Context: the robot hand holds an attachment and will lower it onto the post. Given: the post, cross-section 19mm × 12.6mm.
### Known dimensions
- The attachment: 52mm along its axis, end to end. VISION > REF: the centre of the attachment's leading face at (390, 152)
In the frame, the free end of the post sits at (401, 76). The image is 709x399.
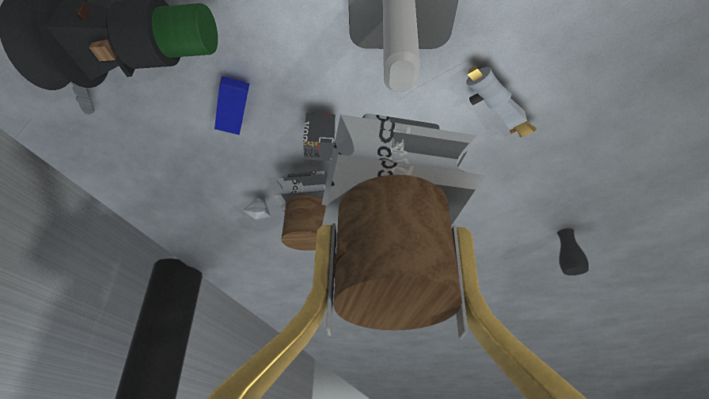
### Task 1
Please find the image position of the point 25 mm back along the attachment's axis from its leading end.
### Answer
(393, 217)
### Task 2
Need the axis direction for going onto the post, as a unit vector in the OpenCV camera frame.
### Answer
[0.03, -0.85, 0.52]
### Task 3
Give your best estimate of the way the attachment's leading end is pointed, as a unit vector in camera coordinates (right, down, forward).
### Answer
[0.02, -0.80, 0.60]
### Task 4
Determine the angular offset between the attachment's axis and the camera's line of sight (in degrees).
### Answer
47
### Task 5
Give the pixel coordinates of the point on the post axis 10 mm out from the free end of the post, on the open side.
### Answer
(402, 96)
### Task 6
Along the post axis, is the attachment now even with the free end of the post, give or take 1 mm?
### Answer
no
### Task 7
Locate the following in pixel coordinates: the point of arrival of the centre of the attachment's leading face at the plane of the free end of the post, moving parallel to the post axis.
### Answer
(388, 76)
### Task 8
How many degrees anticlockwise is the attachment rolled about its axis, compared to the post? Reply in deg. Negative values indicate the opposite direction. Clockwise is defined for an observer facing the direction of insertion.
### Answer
-11
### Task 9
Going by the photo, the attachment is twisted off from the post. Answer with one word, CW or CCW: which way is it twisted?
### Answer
CW
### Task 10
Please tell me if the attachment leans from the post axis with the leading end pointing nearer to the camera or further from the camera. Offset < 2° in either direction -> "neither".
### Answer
further
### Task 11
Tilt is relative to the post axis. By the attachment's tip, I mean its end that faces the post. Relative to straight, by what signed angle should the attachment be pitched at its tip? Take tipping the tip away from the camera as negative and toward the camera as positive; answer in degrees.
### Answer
+5°
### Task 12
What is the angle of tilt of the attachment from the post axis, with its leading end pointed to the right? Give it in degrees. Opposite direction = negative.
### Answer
-1
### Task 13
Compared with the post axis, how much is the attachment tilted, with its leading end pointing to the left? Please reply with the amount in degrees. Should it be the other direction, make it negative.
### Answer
1
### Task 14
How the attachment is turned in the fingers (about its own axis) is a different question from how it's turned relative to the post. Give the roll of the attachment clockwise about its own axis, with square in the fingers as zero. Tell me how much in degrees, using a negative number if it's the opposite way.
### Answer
11
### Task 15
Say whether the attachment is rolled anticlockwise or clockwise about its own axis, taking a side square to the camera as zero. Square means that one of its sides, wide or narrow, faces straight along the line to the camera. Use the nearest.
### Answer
clockwise
